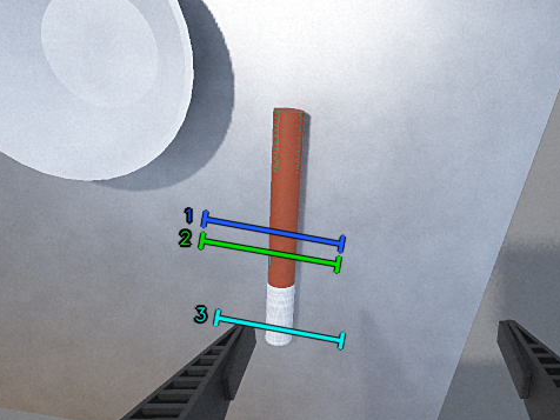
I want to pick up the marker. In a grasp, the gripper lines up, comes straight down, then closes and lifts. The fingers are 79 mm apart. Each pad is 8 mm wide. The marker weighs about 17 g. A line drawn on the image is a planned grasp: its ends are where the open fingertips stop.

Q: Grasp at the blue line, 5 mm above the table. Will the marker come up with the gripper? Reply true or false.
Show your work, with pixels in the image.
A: Open fingertips: [204, 219] and [341, 244]
Way in: clear.
The fingers overlap it by 11 mm from their tips.
Width at the pads: 15 mm
Once gripped, the pads press on it head-on.
Weight: about 17 g
Center of mass: [283, 235], 0 mm horizontally from the middle of where it's gripped
The pads can hold that.
Answer: true
